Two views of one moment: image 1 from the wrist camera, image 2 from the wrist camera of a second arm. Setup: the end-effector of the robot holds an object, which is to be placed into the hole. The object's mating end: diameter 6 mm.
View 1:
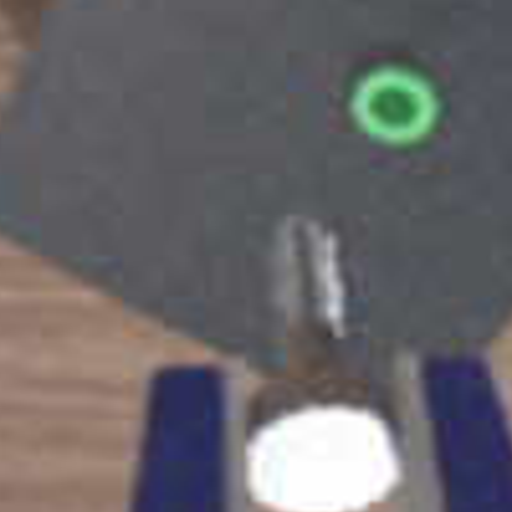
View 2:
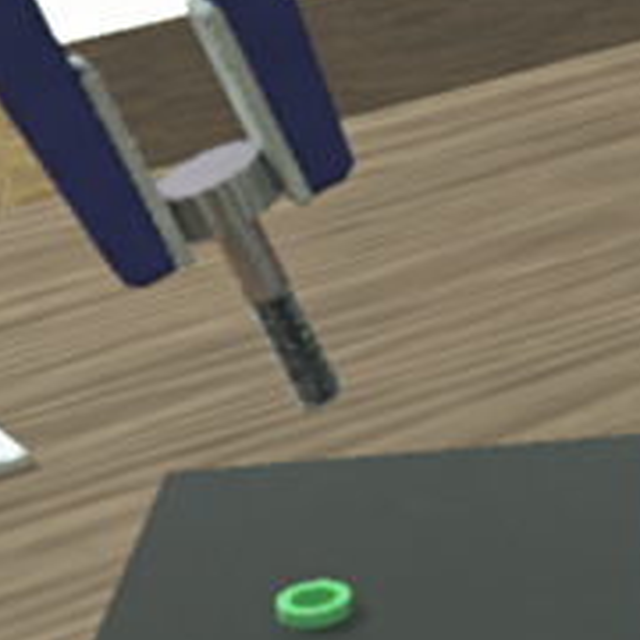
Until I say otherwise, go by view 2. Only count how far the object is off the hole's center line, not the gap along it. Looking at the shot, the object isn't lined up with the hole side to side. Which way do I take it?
Left

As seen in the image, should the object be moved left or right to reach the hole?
Left

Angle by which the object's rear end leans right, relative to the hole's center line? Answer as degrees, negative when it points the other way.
-17

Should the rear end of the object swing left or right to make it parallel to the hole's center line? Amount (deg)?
17° right

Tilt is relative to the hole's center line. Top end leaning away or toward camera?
toward

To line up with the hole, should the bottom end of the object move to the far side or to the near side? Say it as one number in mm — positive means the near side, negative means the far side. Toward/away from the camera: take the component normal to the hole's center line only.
2.0

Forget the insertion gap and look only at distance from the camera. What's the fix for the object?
Move it toward the camera.

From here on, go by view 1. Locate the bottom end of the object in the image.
(300, 236)

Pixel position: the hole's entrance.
(394, 107)

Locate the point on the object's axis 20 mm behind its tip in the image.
(313, 368)

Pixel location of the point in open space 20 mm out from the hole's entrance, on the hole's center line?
(359, 207)

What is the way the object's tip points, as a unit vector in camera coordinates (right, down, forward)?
[-0.01, -0.44, 0.90]

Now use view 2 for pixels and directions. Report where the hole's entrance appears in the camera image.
(313, 597)

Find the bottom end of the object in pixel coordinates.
(322, 398)

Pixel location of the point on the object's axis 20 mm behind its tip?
(252, 260)

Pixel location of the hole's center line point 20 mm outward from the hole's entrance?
(291, 452)

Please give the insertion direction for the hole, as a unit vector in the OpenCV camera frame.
[0.10, 0.91, 0.40]

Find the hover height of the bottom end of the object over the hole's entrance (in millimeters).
25.6

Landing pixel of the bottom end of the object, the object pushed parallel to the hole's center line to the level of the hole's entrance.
(350, 585)

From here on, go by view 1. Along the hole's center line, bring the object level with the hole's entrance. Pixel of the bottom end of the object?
(351, 107)

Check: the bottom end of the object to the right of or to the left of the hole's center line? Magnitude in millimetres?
4.8 mm left

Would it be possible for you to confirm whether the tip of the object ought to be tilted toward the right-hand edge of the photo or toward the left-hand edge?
It ought to be tilted toward the right-hand edge.

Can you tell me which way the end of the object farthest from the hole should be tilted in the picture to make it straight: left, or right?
Left
